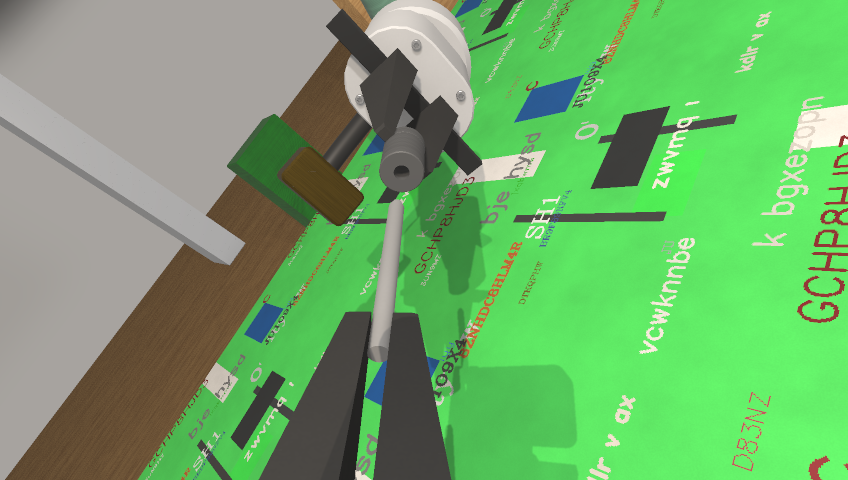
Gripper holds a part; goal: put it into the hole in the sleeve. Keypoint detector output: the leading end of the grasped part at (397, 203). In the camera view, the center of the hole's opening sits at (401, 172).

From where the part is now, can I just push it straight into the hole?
Yes. It's lined up and straight, so guide it straight in.
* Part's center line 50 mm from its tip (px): (385, 301)
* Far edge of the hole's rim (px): (400, 179)
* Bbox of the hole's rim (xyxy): [393, 165, 409, 179]
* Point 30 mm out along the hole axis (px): (397, 212)
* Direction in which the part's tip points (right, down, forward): [0.01, -0.55, 0.83]
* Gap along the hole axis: 24 mm
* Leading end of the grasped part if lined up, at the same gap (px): (398, 203)
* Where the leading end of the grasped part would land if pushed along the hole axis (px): (400, 172)
